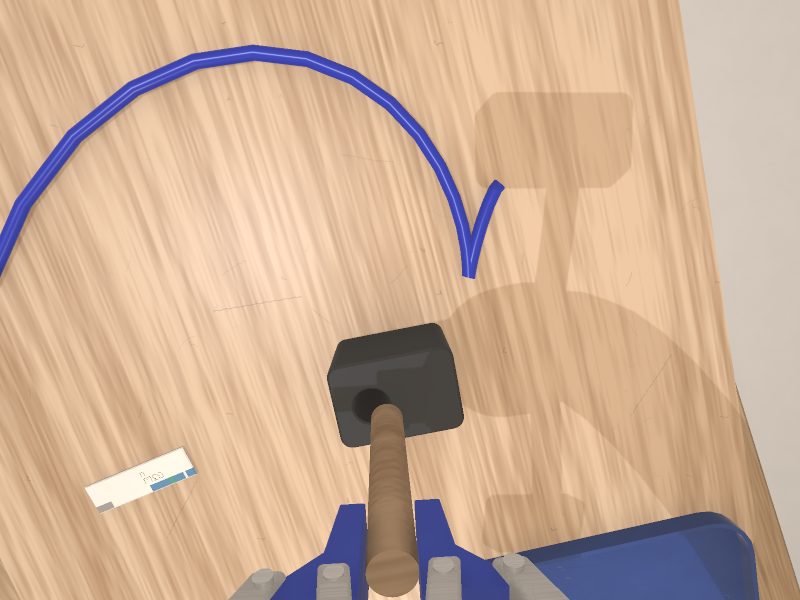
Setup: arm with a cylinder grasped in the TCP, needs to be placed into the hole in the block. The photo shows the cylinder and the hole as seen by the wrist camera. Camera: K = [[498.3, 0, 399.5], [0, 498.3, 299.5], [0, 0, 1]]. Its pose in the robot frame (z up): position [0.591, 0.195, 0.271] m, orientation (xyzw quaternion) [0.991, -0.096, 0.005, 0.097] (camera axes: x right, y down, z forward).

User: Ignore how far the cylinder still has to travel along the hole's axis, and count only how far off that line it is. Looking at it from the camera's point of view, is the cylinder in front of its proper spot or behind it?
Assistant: behind

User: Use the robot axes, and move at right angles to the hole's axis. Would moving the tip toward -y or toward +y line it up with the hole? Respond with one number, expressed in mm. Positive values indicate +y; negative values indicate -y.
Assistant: 2.8

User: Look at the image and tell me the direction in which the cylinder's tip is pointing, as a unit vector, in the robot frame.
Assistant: [-0.01, 0.00, -1.00]

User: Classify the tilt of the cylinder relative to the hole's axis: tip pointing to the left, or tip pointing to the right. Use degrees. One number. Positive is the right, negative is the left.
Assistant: -1

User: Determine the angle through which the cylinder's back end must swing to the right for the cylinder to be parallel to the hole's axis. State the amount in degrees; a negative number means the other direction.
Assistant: -1

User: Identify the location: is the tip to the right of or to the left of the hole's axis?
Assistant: right

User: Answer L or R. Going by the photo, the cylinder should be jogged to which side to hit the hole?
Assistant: L

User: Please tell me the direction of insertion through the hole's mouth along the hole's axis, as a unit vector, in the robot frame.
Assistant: [0.00, 0.00, -1.00]

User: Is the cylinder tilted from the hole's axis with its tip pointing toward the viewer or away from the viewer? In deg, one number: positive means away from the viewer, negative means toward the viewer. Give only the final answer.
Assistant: 0
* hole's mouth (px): (371, 406)
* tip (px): (386, 418)
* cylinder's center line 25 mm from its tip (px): (388, 447)
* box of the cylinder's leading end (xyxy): [371, 403, 402, 433]
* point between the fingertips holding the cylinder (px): (391, 534)
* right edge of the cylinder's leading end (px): (402, 419)
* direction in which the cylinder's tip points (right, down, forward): [-0.04, -0.19, 0.98]
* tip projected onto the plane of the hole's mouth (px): (386, 409)
